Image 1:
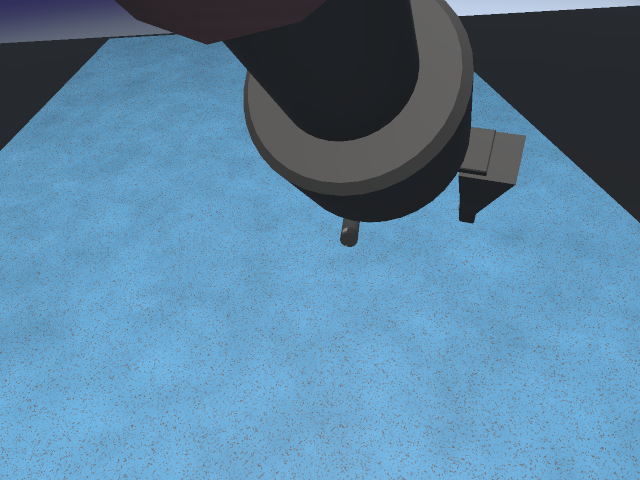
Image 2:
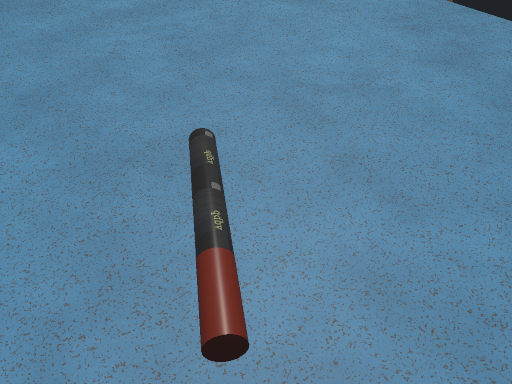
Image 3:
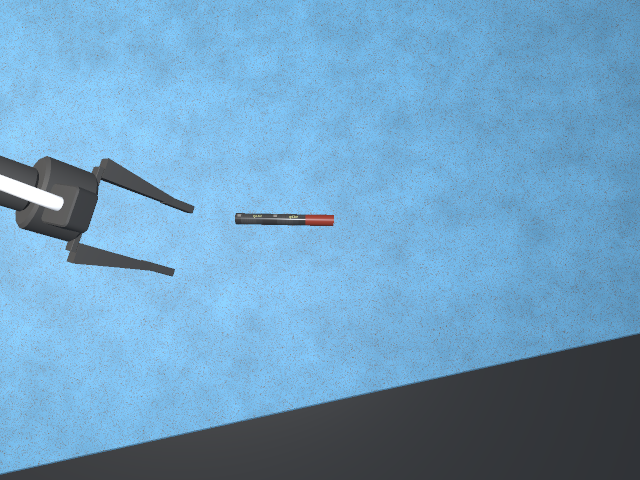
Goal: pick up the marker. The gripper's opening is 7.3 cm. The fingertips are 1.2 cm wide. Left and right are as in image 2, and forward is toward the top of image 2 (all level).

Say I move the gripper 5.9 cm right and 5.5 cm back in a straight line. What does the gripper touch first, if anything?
Nothing
